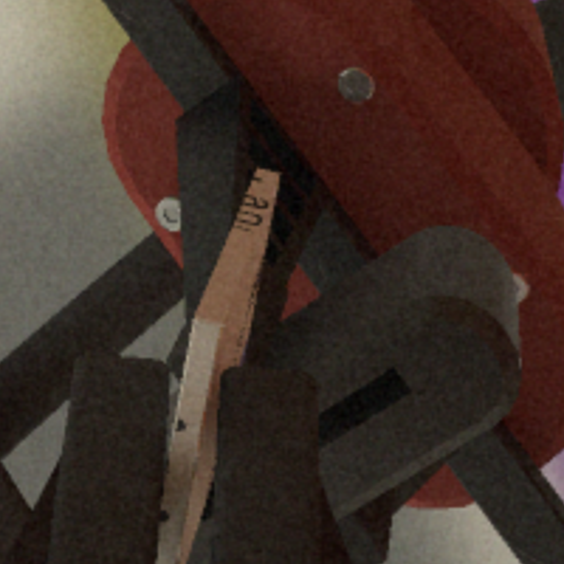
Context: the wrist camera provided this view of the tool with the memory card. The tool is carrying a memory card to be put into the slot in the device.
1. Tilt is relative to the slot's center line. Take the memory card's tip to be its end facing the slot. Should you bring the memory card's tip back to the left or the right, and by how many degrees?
The right, 1.7°
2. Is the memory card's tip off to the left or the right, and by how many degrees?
The left, 1.7°
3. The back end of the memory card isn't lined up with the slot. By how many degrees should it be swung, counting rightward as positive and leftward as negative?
-1.7°
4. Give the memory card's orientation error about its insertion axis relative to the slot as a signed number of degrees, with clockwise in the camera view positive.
-41.4°
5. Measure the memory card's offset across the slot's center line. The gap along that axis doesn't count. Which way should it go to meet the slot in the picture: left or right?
Right
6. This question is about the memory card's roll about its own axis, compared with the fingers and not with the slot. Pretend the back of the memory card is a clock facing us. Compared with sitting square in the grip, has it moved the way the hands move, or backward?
It has moved the way the hands move, 6.8°.
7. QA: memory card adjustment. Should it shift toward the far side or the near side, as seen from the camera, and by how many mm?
Far side, 12.6 mm
